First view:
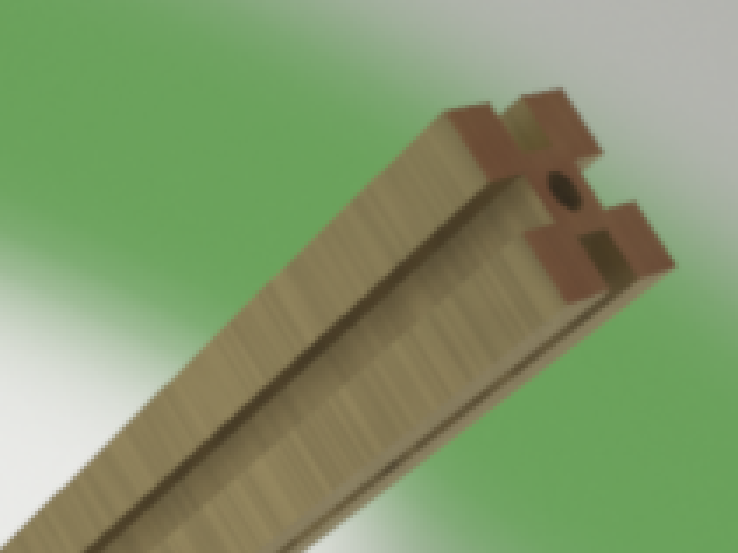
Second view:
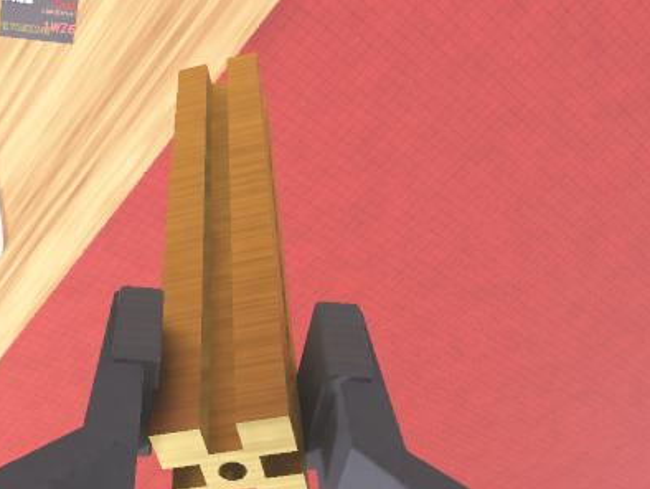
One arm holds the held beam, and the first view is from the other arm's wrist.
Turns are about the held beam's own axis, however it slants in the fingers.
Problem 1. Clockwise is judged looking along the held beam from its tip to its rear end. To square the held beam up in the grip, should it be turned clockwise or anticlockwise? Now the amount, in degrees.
anticlockwise, 20°
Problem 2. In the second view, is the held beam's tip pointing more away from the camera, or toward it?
away
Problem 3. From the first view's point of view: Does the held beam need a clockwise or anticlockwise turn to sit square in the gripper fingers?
anticlockwise
